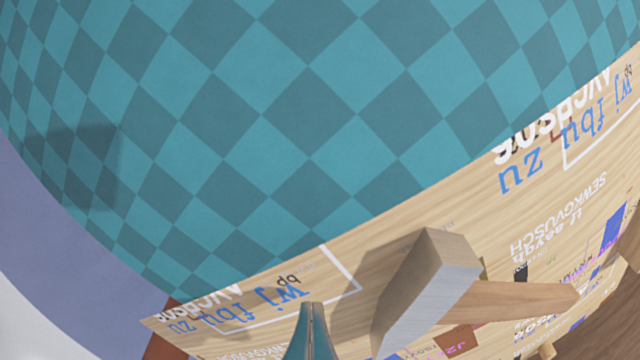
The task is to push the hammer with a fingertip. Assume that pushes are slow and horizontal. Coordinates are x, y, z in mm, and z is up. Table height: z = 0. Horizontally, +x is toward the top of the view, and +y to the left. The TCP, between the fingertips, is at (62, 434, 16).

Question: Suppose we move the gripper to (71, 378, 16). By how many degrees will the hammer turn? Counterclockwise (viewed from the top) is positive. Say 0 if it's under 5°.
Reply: -17
